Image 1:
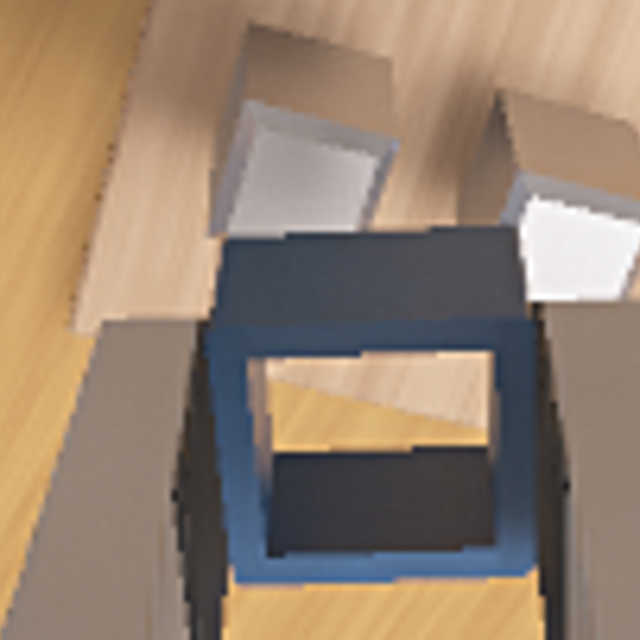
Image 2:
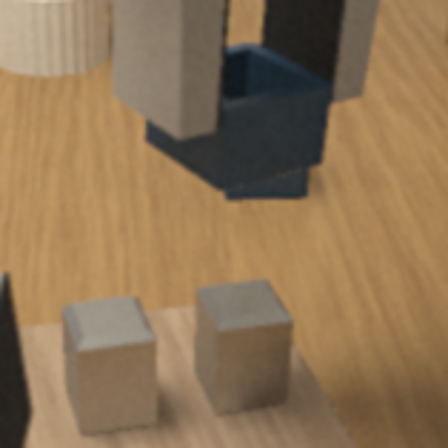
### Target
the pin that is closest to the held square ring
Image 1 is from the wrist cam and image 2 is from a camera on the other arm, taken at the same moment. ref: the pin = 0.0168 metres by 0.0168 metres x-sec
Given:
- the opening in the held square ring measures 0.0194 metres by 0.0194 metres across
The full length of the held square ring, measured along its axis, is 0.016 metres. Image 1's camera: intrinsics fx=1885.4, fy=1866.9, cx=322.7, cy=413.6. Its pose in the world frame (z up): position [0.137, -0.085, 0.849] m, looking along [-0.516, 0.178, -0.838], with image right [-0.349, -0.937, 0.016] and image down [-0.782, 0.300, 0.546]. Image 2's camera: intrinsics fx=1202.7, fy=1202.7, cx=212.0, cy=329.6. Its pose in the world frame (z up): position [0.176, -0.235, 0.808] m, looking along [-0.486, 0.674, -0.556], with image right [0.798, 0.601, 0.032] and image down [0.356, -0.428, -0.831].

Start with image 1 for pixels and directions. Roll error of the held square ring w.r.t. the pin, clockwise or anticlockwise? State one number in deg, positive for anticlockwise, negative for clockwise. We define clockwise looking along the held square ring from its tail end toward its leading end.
19.5

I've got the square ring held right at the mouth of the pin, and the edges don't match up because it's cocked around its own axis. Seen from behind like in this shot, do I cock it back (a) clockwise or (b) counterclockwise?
a

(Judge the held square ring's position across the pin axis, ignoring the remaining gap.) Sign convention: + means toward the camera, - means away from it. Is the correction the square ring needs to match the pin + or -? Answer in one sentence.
The correction is -.

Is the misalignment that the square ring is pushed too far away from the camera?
No

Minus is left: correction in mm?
-6 mm

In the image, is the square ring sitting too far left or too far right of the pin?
Right

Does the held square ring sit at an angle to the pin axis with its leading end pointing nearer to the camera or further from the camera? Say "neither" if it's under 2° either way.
neither
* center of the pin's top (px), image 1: (301, 197)
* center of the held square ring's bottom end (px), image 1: (376, 357)
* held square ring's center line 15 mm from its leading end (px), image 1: (376, 450)
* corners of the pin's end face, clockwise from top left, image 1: (257, 127), (378, 158), (343, 263), (226, 235)
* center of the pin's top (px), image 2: (244, 297)
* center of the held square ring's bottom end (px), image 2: (233, 152)
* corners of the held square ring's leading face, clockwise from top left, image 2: (141, 140), (245, 116), (325, 164), (219, 193)
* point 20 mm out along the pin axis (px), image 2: (249, 215)
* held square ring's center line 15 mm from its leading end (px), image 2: (239, 79)
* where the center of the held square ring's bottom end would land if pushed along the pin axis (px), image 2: (225, 310)
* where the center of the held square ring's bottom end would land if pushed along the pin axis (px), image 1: (362, 176)
